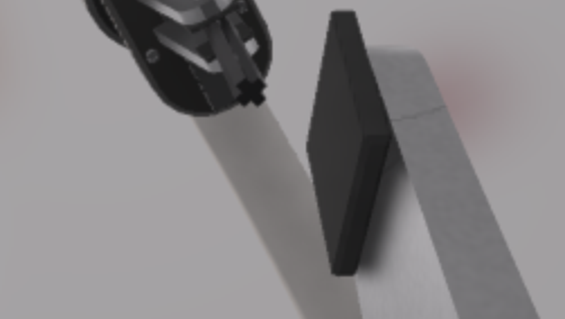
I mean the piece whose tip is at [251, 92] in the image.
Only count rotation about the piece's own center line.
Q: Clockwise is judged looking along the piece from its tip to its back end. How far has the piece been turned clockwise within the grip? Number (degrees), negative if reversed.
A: -16.0
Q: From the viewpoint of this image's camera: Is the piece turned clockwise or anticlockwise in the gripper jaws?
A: Anticlockwise
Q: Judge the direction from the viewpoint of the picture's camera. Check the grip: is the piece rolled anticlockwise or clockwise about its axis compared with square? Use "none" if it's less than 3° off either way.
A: Anticlockwise
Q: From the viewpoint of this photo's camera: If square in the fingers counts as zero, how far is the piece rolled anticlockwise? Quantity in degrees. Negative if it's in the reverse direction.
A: 16.0
